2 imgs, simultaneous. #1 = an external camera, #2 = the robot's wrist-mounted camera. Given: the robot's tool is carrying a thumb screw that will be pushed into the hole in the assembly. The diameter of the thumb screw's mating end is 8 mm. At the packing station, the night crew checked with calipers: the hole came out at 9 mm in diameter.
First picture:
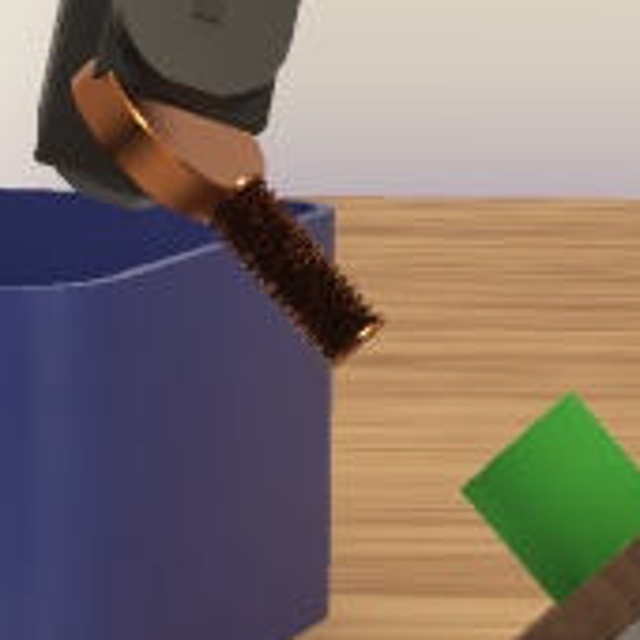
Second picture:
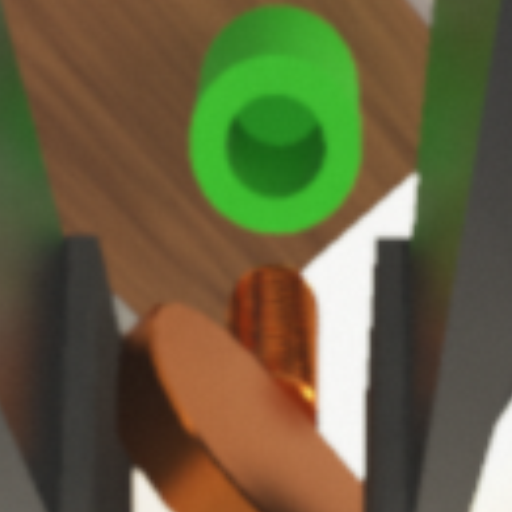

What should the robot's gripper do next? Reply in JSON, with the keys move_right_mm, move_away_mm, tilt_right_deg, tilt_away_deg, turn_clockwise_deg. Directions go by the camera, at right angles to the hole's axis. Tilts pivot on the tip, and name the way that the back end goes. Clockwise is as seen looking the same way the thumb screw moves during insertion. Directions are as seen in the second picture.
{"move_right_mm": -0.6, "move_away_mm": -7.0, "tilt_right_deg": 0, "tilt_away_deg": 0, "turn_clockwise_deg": 0}
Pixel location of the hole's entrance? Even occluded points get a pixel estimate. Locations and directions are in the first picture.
[516, 440]
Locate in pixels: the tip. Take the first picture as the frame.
[358, 346]
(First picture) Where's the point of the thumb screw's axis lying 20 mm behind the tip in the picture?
[231, 197]
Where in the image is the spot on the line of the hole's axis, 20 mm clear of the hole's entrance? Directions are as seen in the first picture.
[388, 291]
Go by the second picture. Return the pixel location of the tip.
[274, 307]
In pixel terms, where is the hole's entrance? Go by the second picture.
[275, 147]
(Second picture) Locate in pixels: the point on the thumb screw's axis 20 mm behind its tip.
[269, 420]
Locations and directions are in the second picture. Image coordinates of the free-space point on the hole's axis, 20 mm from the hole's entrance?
[271, 234]
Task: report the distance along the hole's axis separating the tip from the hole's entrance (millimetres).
17.5
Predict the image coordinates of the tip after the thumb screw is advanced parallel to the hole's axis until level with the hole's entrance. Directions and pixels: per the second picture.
[278, 227]
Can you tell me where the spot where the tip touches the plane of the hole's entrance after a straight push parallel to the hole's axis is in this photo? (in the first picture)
[471, 478]
